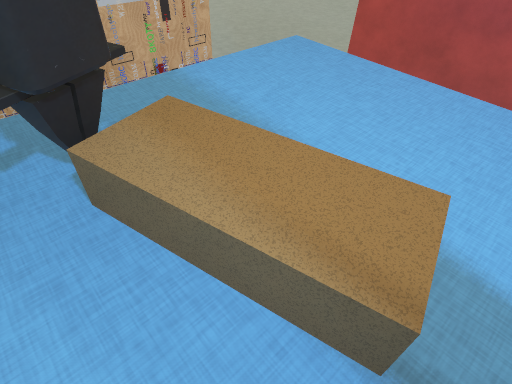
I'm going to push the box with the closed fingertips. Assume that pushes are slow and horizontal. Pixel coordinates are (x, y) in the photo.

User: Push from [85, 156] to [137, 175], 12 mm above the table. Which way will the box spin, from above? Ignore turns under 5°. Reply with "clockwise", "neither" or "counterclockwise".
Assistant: neither

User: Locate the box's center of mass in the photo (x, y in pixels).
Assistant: [247, 201]
